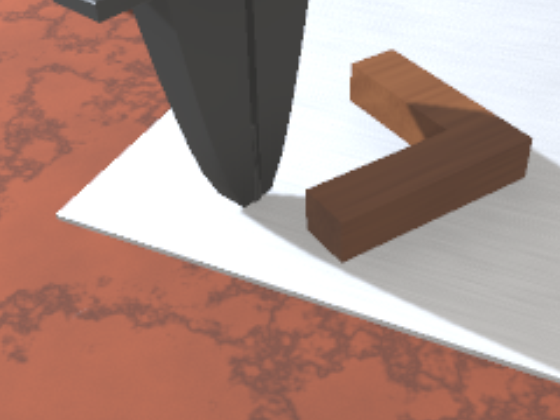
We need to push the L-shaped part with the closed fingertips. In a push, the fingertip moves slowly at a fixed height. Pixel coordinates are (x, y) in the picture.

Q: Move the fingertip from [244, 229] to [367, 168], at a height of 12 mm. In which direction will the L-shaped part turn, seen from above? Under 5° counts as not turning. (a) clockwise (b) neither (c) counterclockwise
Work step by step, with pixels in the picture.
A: In the picture, it goes mostly right.
The center of mass is at [418, 148]. Projected to the push's height, it's at [419, 142].
The push's line passes through the center of mass.
Pushing right, through the center of mass, slides it with almost no turn.
Answer: b
